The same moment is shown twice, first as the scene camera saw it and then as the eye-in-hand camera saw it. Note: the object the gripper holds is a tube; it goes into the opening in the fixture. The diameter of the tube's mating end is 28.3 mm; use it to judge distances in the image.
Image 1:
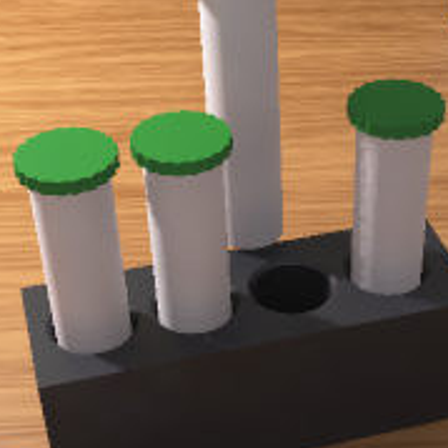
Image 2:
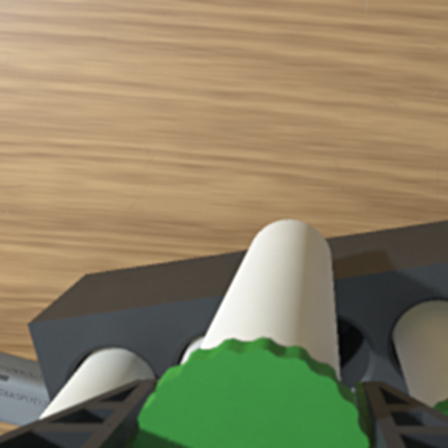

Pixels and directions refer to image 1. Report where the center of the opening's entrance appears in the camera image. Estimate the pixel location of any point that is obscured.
(292, 285)

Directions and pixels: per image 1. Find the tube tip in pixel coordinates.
(249, 231)

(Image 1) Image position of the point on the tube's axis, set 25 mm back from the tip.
(247, 180)

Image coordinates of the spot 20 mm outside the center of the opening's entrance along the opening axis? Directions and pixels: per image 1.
(291, 244)

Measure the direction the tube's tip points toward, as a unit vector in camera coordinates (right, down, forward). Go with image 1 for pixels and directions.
[0.02, 0.80, 0.61]

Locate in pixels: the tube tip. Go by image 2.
(290, 260)

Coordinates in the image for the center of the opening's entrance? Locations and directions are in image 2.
(326, 359)

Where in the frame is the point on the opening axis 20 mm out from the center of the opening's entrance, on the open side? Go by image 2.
(327, 383)

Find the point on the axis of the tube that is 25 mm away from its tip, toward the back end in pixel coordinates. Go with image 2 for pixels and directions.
(286, 277)

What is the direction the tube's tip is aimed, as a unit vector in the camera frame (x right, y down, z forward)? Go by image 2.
[0.01, -0.26, 0.97]

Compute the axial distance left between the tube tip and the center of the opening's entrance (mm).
0.7

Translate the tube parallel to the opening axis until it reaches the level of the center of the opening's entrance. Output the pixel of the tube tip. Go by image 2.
(290, 259)

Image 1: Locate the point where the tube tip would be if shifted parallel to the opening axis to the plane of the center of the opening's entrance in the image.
(249, 233)

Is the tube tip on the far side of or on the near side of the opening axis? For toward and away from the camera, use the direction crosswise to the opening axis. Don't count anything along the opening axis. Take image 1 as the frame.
far side

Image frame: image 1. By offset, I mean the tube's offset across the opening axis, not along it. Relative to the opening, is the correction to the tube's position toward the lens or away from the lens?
Toward the lens

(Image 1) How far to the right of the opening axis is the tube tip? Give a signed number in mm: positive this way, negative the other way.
-16.7

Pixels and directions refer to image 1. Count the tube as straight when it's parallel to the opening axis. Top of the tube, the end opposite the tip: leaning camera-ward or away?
Away

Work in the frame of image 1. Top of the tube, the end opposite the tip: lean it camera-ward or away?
Camera-ward

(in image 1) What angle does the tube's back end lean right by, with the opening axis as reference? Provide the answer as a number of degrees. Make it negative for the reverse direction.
-1
